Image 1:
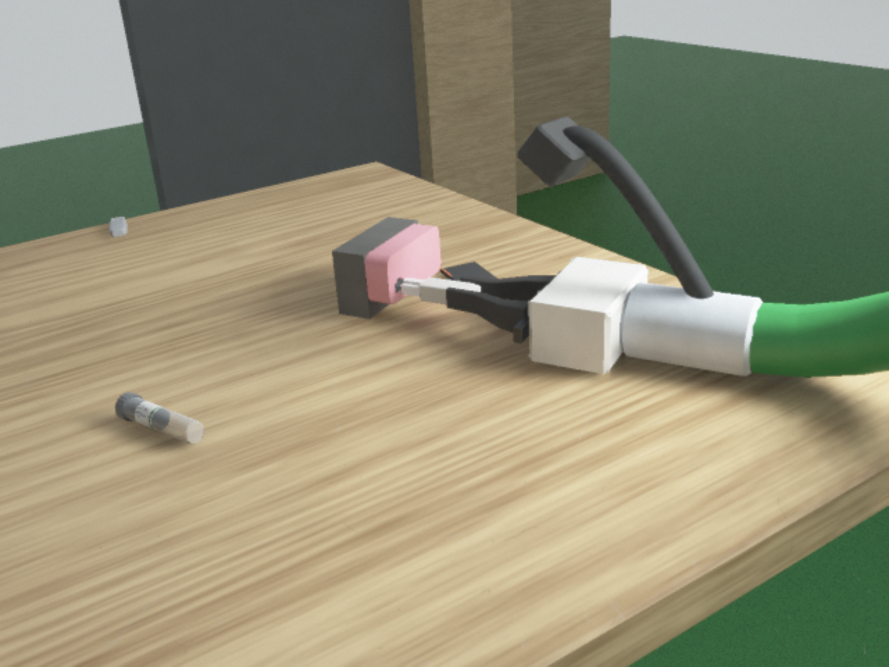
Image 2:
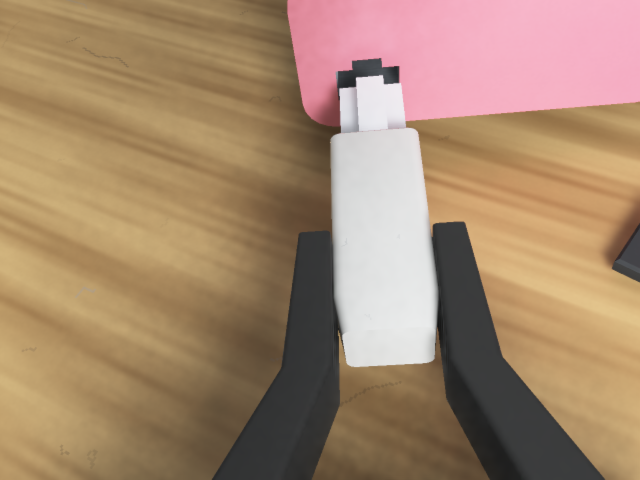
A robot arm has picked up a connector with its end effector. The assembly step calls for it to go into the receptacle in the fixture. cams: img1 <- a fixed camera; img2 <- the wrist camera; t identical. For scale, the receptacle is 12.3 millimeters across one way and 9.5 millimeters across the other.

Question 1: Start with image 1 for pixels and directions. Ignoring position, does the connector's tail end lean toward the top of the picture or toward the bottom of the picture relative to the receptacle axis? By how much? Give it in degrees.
0°
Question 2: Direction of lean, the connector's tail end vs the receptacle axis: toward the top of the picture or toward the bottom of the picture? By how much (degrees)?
0°
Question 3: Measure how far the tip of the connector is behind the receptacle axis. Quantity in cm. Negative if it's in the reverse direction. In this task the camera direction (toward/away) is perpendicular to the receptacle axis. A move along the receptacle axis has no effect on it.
0.03
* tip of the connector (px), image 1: (405, 286)
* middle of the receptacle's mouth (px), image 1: (399, 285)
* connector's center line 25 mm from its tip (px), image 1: (437, 290)
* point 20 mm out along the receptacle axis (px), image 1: (424, 289)
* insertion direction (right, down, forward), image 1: [-0.88, -0.15, 0.44]
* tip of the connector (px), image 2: (370, 98)
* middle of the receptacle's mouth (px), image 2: (368, 83)
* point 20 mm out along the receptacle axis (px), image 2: (373, 156)
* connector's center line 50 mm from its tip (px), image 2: (387, 322)
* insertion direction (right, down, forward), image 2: [0.00, -0.79, 0.61]
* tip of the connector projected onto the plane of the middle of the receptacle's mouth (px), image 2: (369, 83)
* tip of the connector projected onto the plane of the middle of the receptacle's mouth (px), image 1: (399, 285)
